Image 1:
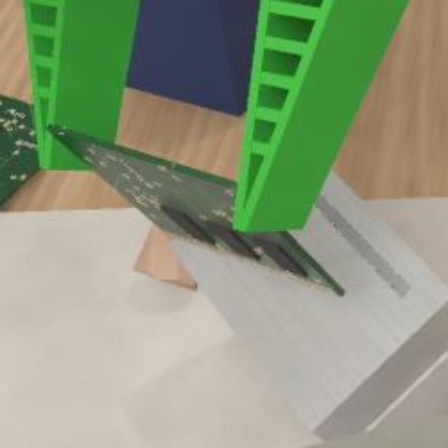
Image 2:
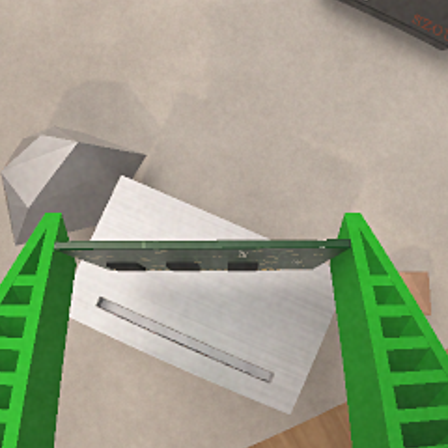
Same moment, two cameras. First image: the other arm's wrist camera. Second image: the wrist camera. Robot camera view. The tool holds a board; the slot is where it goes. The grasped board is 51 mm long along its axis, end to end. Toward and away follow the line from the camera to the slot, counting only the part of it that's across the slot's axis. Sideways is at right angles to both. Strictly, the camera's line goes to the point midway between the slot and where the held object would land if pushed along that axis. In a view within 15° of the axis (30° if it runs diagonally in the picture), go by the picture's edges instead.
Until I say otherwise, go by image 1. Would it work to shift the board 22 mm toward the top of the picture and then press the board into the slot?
No. Tilt the board's tail end 3° further from the camera, pivoting on its leading end. Turn it 24° clockwise, as seen from its tail end. Then make that move, and slide it straight in.
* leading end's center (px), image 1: (252, 262)
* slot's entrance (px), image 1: (342, 226)
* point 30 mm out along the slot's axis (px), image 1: (284, 166)
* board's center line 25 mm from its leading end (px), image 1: (200, 213)
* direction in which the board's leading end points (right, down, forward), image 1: [0.36, 0.45, 0.82]
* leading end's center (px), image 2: (210, 267)
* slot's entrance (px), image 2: (184, 340)
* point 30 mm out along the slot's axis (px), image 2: (180, 344)
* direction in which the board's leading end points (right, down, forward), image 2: [0.05, 0.14, 0.99]
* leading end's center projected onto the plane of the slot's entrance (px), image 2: (210, 272)
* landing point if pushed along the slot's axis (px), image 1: (283, 288)
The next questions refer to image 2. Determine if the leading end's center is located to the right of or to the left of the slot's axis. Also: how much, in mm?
8 mm right
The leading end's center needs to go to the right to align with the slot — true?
no
